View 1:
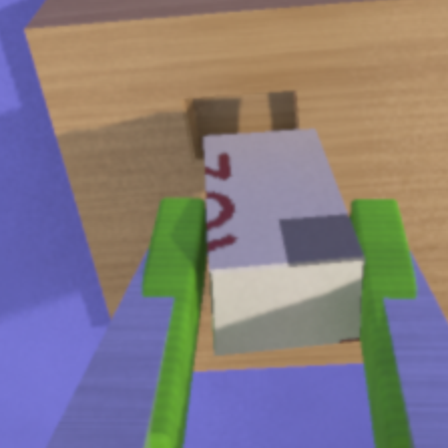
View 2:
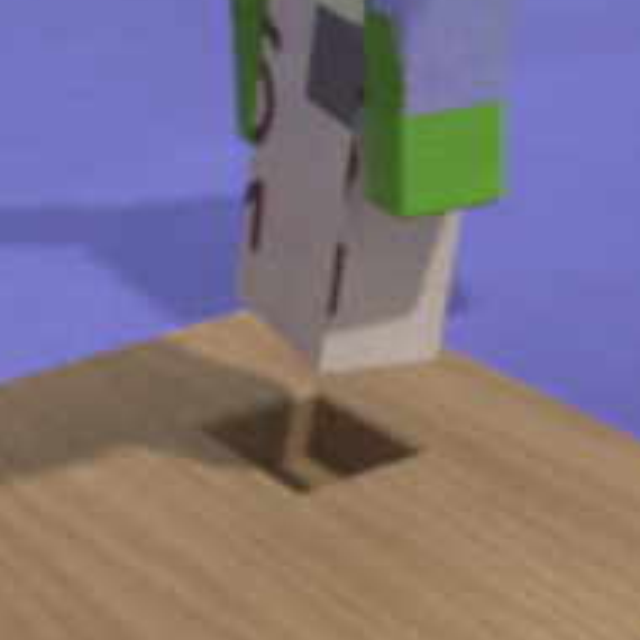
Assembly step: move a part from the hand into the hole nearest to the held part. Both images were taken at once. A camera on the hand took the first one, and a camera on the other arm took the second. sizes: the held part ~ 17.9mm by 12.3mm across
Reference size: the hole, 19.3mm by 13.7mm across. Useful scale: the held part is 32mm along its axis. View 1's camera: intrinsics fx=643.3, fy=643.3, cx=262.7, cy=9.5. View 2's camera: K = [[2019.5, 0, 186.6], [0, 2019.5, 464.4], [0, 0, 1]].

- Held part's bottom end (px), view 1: (260, 165)
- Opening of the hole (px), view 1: (242, 128)
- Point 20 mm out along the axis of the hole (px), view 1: (237, 208)
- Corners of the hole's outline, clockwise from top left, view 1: (184, 101), (293, 93), (298, 155), (195, 162)
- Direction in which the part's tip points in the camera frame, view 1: [-0.11, -0.30, 0.95]
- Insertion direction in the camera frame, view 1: [0.01, -0.44, 0.90]
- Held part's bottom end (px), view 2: (332, 329)
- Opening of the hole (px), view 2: (308, 437)
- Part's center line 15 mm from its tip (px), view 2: (353, 180)
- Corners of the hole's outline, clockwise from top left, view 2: (199, 425), (314, 388), (422, 449), (301, 491)
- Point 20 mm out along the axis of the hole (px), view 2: (293, 245)
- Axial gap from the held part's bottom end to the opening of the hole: 12.1 mm
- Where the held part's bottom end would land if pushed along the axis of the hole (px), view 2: (340, 445)
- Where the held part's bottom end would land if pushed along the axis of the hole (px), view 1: (261, 120)
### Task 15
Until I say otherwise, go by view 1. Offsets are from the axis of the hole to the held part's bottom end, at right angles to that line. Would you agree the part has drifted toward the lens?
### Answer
Yes
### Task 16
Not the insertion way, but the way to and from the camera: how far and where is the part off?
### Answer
2.0 mm too close to the camera
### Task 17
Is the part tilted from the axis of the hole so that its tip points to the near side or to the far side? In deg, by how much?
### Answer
9° to the far side
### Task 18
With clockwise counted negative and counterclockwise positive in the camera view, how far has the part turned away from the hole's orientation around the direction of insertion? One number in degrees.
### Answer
-5°
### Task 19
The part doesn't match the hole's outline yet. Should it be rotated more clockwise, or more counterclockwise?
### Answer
It should be rotated more counterclockwise.
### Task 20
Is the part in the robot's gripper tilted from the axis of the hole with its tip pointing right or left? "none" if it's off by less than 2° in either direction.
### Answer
Left
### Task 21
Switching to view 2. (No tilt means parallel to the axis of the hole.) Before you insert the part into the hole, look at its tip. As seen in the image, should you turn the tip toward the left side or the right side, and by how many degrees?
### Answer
The right side, 11 degrees
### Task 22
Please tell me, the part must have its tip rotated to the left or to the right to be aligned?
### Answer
To the right.
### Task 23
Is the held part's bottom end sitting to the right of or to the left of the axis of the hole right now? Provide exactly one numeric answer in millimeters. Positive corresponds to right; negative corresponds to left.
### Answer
3.1
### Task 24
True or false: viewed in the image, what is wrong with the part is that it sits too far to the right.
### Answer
True
